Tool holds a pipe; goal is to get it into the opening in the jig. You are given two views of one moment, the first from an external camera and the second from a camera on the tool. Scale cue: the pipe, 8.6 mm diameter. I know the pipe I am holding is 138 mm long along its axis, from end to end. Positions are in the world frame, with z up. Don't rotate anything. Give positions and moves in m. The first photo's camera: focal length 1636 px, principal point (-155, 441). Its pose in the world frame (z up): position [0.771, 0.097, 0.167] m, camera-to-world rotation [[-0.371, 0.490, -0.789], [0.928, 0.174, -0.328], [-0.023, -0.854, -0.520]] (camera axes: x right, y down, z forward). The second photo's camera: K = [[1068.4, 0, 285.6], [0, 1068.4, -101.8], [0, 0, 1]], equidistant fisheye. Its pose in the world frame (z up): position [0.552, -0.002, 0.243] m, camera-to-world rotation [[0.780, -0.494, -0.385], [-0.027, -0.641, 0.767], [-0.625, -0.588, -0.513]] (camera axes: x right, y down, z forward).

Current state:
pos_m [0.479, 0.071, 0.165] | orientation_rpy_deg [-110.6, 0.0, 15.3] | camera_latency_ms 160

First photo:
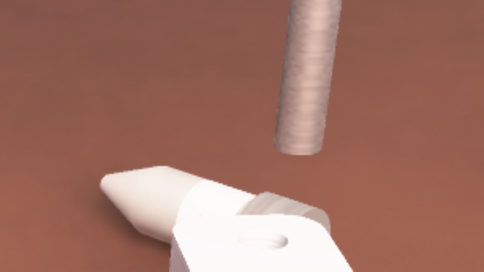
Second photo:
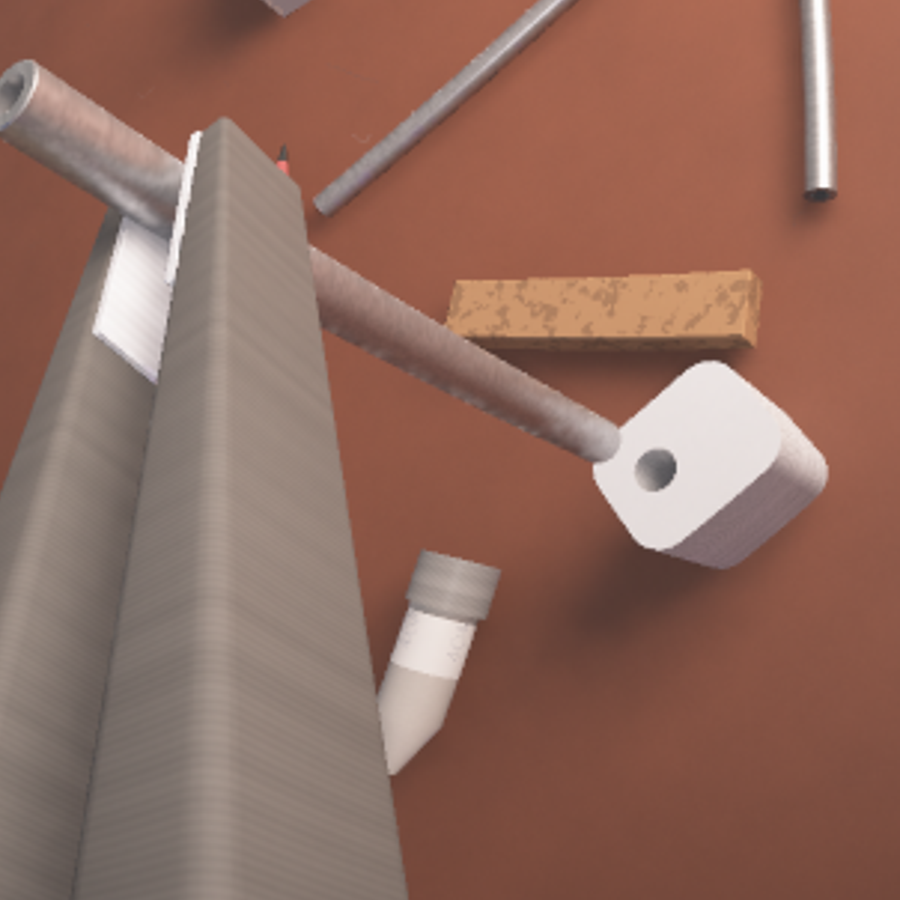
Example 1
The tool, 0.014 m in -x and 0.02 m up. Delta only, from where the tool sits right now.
[-0.014, 0.000, 0.020]
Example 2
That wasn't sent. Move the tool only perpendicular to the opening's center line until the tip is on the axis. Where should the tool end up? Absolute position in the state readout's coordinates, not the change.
[0.483, 0.067, 0.165]
